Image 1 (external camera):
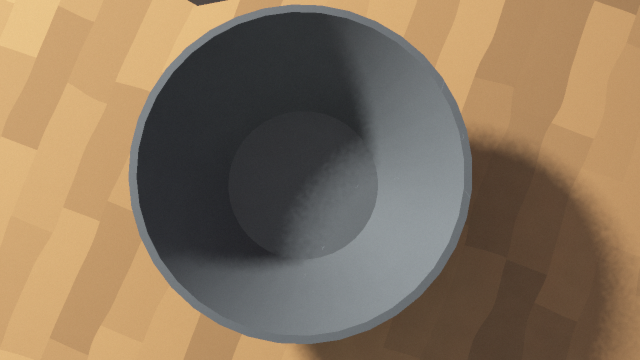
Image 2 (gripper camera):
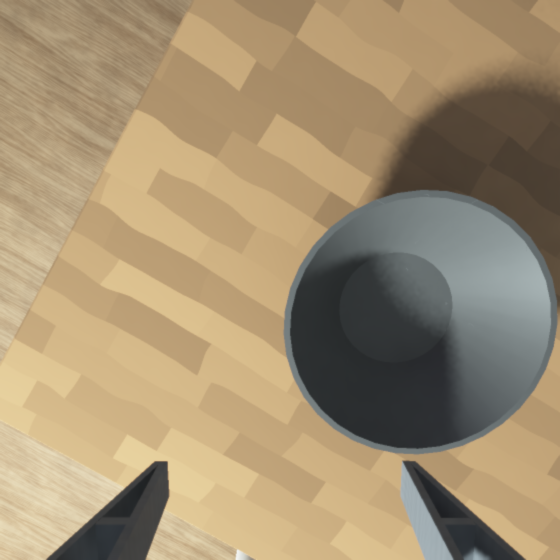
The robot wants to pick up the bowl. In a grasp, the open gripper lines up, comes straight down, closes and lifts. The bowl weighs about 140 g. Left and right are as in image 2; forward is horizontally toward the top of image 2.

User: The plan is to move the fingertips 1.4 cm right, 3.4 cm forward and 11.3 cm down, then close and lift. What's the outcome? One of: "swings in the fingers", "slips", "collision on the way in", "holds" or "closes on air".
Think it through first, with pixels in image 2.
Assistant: Open fingertips: (247, 292) and (371, 292)
Their height above the table: 4.5 cm
Way in: clear.
The fingers overlap it by 0.8 cm from their tips.
Width at the pads: 1.2 cm
Once gripped, the pads press on it about 20° from head-on.
Weight: about 140 g
Center of mass: (403, 315), 7.0 cm horizontally from the middle of where it's gripped
That's more twist than the pads can resist.
Answer: swings in the fingers

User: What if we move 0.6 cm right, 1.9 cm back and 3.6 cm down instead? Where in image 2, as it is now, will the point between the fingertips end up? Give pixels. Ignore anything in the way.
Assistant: (298, 464)

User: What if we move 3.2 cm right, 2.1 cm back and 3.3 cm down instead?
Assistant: (369, 473)

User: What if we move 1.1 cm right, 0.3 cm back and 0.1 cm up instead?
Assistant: (320, 490)

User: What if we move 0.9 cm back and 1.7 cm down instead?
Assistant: (284, 469)

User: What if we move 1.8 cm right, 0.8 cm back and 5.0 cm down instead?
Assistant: (327, 420)

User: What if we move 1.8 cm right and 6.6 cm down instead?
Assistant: (323, 386)
